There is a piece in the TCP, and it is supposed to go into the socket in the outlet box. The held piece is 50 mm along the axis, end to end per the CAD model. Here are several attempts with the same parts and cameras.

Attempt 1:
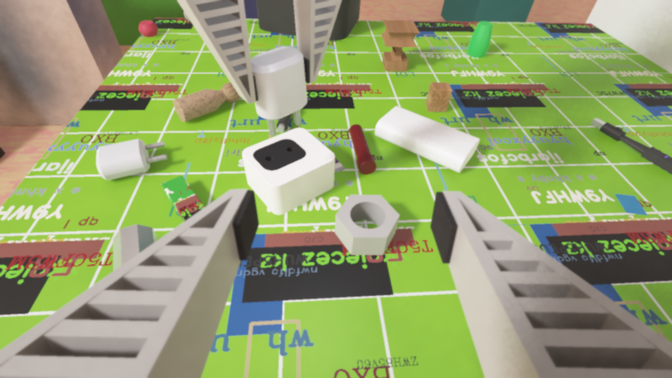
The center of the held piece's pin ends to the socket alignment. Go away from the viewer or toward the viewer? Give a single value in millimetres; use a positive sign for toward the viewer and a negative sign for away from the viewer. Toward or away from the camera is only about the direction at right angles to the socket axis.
-20.7
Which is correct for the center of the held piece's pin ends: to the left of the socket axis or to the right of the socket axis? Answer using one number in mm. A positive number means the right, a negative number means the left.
5.8
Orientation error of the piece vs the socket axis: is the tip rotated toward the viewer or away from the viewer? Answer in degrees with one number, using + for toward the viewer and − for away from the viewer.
-2
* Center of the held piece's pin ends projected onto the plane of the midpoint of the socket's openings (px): [289, 171]
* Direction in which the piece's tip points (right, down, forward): [0.02, 0.68, 0.73]

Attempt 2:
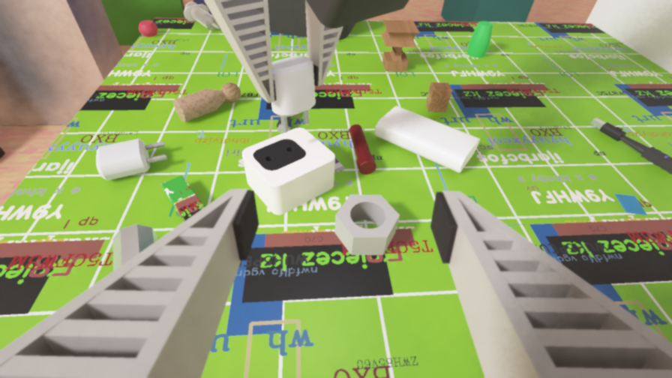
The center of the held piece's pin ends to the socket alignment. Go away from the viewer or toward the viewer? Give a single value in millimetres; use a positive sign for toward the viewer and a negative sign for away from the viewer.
9.1
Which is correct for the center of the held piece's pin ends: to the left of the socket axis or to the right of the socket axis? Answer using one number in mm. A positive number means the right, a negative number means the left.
14.0
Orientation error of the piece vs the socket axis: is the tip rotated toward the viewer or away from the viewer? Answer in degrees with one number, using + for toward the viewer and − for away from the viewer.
5
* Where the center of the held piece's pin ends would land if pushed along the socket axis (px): [297, 145]
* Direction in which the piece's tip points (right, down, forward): [0.01, 0.76, 0.65]

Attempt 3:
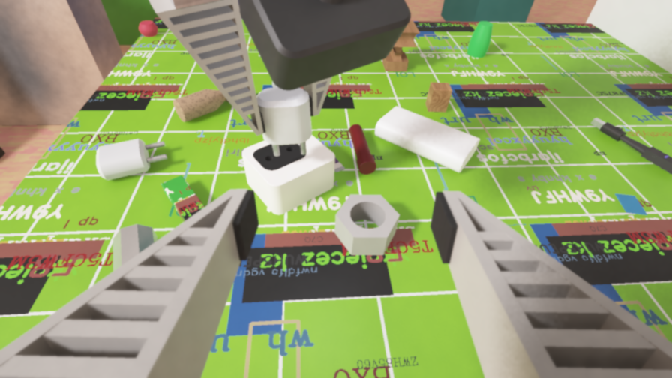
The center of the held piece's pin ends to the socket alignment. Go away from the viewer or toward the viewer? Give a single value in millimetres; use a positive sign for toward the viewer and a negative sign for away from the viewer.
-16.1
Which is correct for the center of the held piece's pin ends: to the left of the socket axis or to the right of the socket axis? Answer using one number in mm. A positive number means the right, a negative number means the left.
7.9
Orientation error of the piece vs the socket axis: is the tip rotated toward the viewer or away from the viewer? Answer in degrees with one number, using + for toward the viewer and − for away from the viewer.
-3
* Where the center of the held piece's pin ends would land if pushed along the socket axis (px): [291, 166]
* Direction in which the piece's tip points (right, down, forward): [0.01, 0.66, 0.75]

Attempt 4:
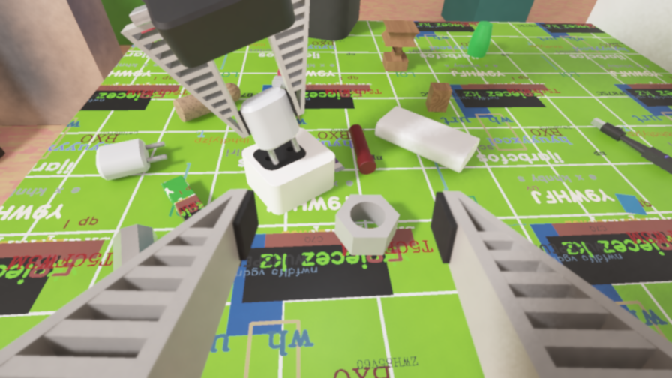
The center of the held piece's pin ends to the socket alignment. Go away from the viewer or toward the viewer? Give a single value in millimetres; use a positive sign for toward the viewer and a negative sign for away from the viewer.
-9.4
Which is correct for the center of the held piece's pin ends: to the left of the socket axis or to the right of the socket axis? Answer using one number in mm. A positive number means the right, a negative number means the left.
5.3
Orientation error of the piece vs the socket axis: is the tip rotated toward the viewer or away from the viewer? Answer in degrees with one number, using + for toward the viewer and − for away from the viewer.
7
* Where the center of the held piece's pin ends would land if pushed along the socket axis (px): [287, 161]
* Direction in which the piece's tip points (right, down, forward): [0.25, 0.74, 0.63]

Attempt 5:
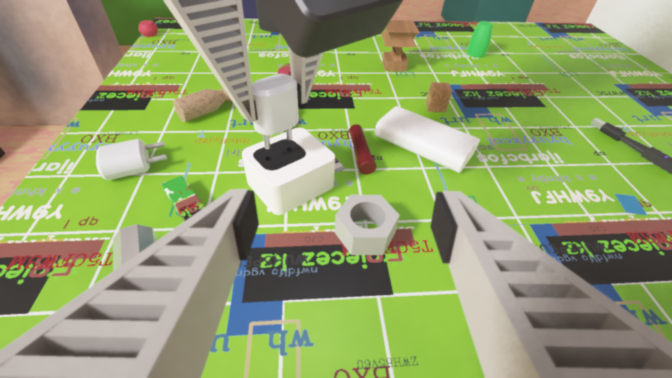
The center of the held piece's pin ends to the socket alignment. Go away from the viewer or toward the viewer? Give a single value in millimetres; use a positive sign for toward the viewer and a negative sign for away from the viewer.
0.0
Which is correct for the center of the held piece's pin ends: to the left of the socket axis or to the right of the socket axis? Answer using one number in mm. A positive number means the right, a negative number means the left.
0.0
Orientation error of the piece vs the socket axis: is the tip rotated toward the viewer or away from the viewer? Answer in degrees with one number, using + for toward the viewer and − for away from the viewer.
0
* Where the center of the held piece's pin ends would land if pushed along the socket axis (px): [279, 153]
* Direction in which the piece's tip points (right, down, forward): [-0.04, 0.71, 0.71]

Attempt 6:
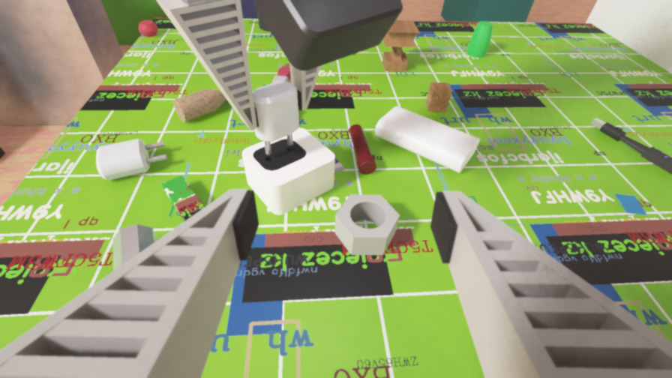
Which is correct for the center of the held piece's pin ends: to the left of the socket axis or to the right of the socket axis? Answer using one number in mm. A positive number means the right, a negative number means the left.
0.3
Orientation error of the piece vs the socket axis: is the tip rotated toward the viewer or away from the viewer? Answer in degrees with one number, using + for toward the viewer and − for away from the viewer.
0
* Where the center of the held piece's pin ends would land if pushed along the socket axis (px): [280, 153]
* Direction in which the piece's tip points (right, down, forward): [-0.03, 0.70, 0.71]

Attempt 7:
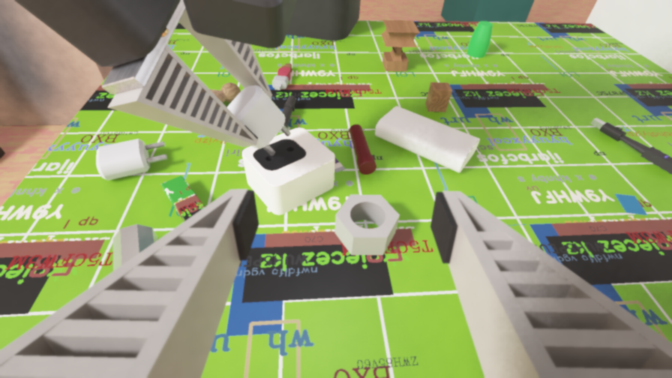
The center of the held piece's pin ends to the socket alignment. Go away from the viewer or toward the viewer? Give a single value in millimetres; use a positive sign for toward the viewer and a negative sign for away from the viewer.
4.1
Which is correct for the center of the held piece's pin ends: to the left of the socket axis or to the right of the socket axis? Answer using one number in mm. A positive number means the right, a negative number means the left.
1.6
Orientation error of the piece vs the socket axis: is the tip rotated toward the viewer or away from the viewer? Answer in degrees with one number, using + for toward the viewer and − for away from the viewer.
-11
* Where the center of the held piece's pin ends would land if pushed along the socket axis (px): [281, 150]
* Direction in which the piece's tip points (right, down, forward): [0.41, 0.45, 0.79]

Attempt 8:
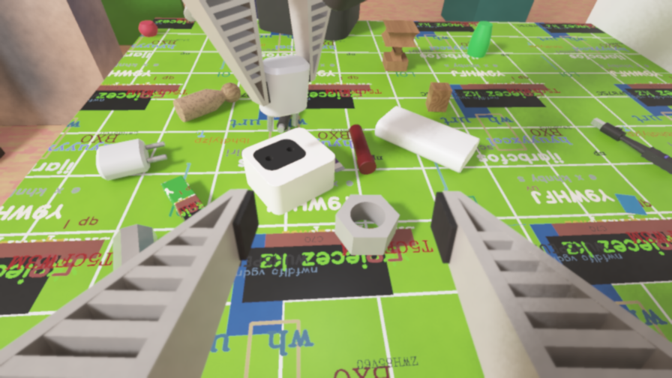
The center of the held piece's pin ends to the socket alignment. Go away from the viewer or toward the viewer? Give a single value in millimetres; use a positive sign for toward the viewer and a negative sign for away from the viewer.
-0.7
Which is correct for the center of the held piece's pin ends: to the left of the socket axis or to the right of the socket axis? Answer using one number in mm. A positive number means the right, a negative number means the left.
4.0
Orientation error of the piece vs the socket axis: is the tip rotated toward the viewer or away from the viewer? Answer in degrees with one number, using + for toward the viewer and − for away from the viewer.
-1
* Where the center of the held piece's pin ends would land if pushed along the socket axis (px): [285, 153]
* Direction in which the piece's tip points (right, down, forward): [-0.13, 0.70, 0.70]
